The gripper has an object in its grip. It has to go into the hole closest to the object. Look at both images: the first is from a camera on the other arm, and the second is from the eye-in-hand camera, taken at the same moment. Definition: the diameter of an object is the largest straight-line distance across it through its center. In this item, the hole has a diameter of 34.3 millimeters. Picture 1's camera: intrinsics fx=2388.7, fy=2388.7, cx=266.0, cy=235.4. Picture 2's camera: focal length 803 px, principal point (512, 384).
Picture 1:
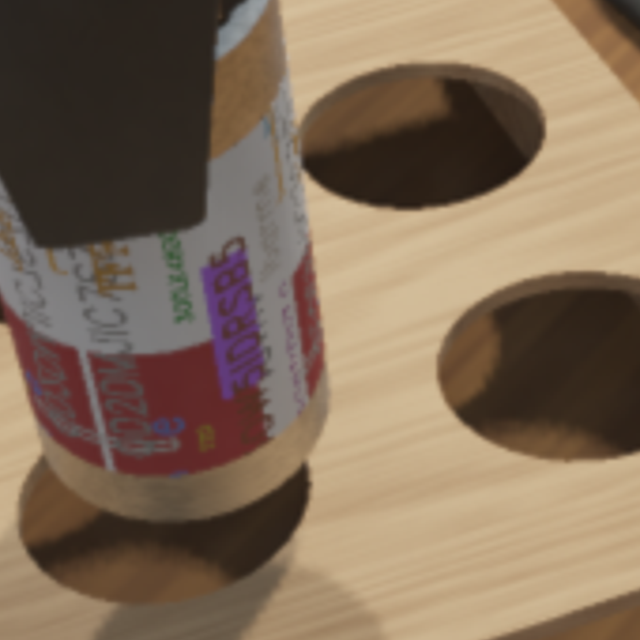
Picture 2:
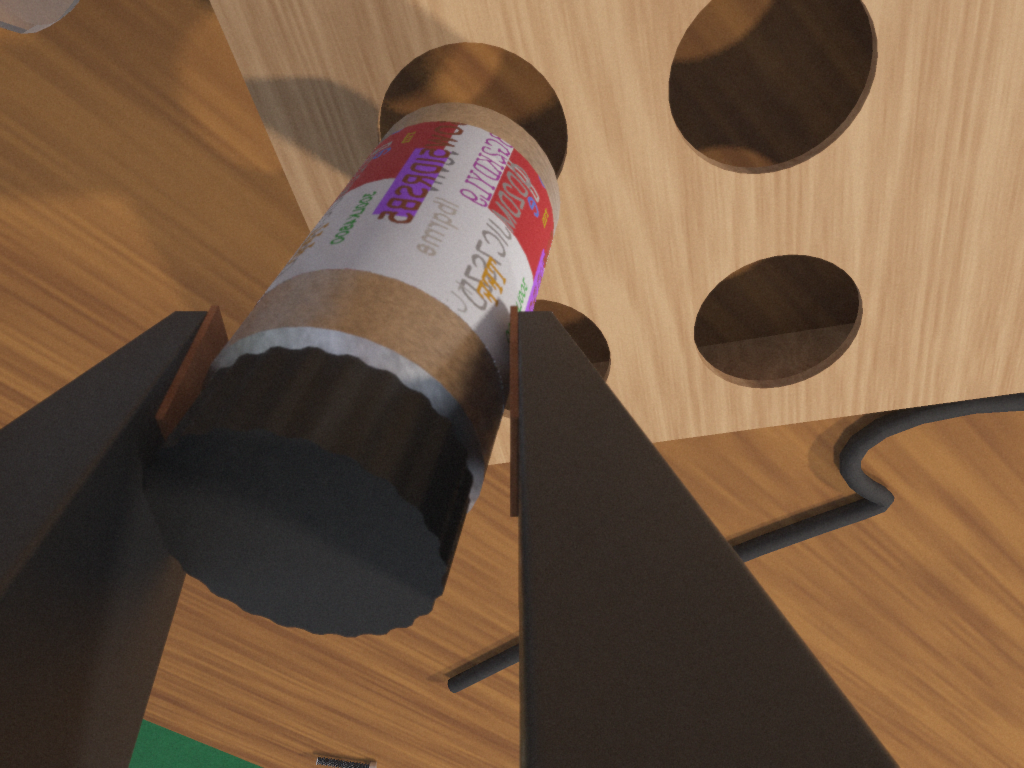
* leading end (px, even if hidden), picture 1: (185, 413)
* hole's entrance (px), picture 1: (163, 494)
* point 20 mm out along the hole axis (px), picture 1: (137, 364)
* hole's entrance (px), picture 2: (472, 141)
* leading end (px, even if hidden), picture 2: (466, 193)
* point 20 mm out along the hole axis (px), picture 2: (463, 192)
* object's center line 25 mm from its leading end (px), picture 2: (429, 269)
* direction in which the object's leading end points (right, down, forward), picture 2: [0.18, -0.63, 0.76]
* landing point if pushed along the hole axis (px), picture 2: (471, 163)
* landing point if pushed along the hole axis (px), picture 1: (199, 490)

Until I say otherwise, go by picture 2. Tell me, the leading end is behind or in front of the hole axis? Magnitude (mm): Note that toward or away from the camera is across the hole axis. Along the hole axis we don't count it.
4 mm behind

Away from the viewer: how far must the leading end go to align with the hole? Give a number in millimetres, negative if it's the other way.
-4

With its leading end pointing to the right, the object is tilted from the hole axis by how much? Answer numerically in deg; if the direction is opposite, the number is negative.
8

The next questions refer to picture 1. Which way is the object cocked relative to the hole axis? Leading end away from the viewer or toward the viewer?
away

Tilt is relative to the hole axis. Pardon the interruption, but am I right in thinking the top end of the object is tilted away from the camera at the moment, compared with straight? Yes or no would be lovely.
No
